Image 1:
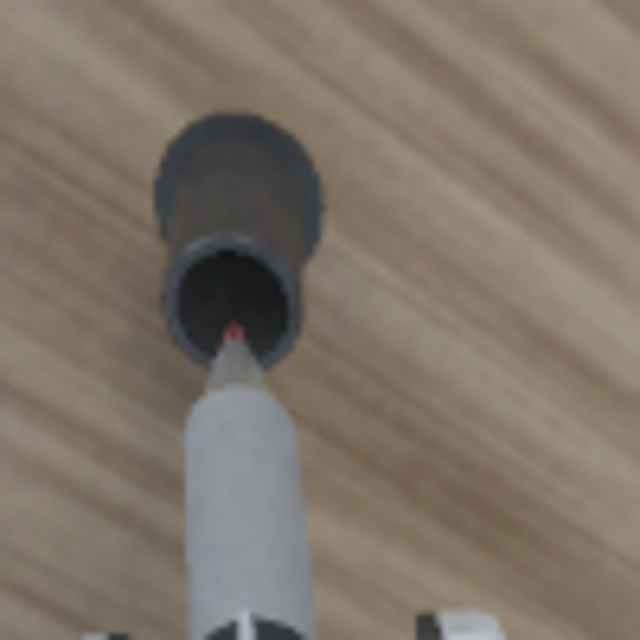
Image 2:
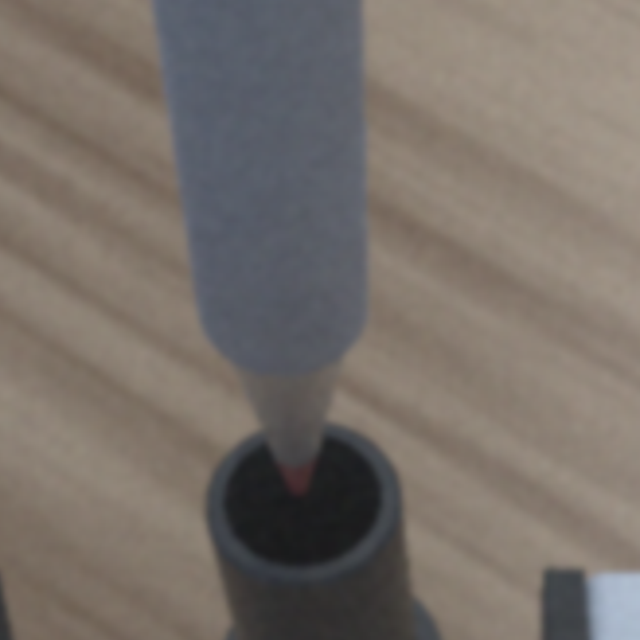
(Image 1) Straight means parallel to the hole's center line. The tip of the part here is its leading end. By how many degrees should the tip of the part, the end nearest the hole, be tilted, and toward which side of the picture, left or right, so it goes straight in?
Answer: 3.6° to the right
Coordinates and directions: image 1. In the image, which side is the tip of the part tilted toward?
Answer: Left
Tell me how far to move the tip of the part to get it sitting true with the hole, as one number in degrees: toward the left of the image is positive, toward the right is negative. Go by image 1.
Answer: -3.6°
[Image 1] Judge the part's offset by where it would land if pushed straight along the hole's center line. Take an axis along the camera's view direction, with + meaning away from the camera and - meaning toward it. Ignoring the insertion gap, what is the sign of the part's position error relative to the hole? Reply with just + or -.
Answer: +
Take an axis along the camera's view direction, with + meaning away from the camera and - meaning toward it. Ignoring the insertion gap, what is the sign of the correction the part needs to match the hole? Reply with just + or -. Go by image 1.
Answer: -
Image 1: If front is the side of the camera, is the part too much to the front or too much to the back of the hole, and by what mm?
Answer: Too much to the back, 0.7 mm.
